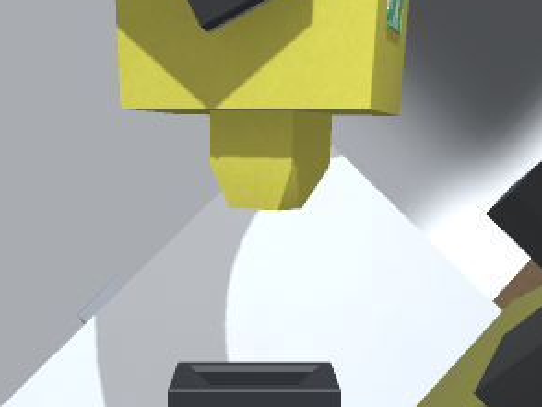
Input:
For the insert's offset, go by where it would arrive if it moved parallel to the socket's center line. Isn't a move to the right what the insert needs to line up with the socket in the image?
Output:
No

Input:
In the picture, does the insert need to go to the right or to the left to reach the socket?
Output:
It needs to go to the left.

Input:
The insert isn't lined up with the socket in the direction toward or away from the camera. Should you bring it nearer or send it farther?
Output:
Nearer
